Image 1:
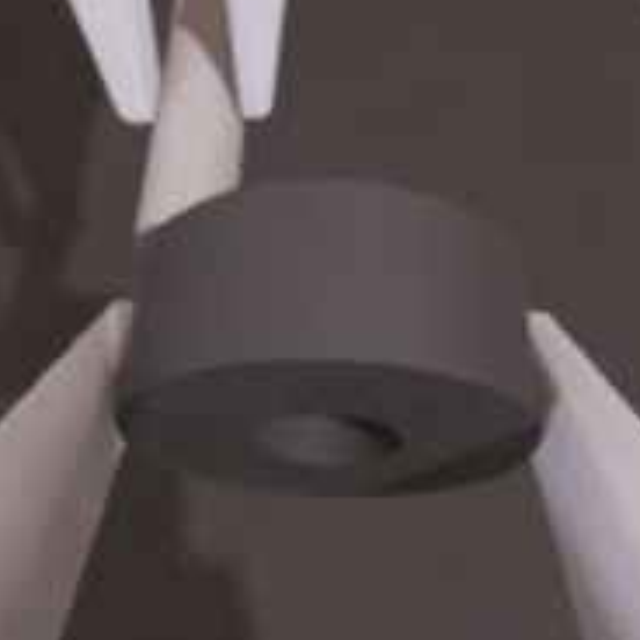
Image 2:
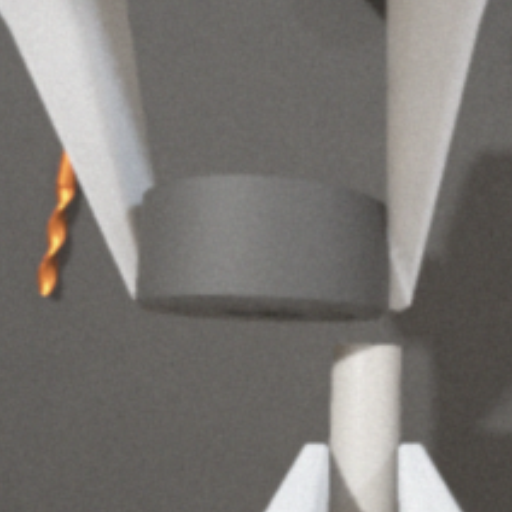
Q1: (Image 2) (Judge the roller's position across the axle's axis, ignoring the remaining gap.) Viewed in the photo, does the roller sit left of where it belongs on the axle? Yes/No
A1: Yes

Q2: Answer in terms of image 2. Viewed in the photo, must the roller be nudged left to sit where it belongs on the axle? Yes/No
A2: No

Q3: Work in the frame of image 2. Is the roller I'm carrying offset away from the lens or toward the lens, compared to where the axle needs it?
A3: It's offset toward the lens.

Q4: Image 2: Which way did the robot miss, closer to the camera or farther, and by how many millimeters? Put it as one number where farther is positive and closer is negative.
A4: -1.1 mm

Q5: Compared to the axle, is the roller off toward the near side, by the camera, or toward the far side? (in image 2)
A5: Toward the near side, 1.1 mm.
